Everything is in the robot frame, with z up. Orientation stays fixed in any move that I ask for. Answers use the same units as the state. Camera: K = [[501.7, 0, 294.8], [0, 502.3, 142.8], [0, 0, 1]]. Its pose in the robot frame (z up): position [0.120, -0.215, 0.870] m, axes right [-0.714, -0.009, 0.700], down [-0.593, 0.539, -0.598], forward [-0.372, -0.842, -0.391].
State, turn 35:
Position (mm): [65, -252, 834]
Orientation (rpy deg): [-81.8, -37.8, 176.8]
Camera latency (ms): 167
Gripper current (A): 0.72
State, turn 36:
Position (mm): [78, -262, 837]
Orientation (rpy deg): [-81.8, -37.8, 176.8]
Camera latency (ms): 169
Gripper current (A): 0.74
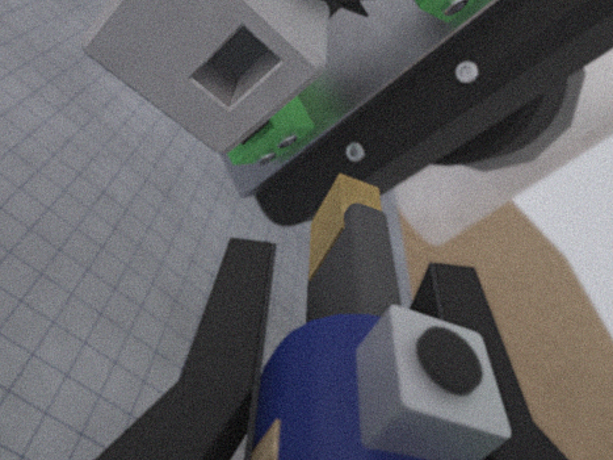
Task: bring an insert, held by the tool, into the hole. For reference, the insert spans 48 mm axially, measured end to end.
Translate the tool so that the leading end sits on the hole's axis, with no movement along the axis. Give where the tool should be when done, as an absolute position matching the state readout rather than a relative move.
[105, -262, 841]
